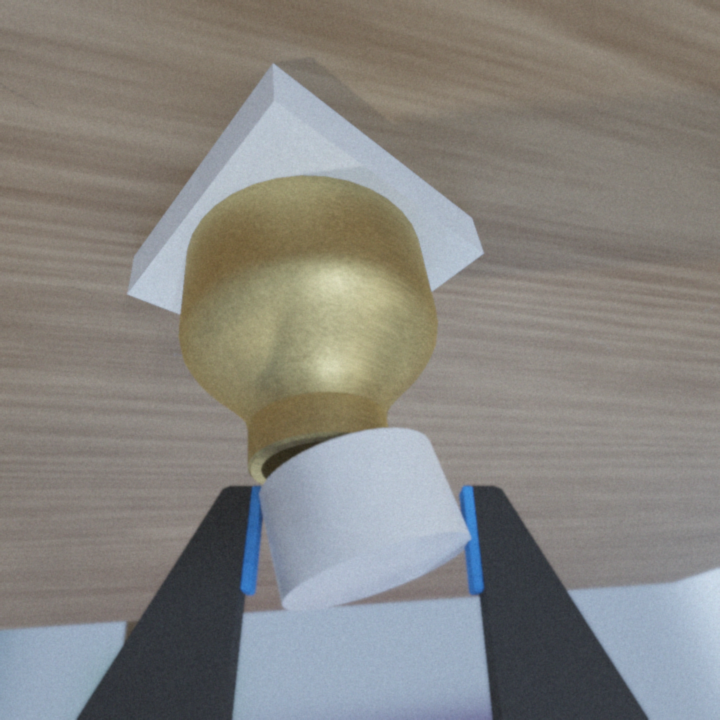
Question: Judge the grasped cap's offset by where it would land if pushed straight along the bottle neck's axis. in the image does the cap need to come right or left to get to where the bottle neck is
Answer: left
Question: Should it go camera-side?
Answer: No.
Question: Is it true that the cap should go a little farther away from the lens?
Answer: Yes
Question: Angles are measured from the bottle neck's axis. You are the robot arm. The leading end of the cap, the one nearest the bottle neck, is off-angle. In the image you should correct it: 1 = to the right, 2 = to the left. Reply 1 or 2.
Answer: 1
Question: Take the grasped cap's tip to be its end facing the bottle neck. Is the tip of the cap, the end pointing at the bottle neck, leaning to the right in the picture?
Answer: No
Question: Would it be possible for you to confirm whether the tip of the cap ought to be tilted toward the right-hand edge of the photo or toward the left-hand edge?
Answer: It ought to be tilted toward the right-hand edge.
